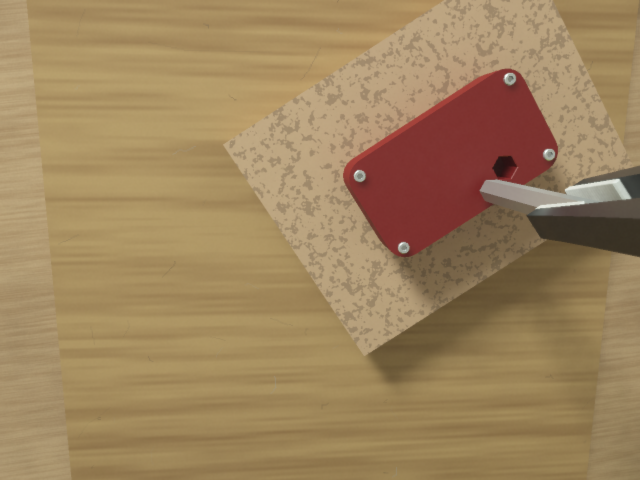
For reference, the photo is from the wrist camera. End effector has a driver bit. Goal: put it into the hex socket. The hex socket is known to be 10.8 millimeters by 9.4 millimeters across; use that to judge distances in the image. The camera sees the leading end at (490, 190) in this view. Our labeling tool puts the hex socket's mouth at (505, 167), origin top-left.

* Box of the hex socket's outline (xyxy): [493, 156, 516, 179]
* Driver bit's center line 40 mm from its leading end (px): (540, 203)
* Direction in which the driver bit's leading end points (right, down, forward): [-0.11, -0.21, 0.97]
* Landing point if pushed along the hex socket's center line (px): (487, 189)
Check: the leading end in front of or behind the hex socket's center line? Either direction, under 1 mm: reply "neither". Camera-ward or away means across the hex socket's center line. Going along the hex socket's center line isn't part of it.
In front
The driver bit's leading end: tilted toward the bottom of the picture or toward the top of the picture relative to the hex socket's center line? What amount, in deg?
Up, 1 deg
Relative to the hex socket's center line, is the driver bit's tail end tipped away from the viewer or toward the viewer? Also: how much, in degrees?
Away, 1 deg
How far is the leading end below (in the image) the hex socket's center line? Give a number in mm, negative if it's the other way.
10.2
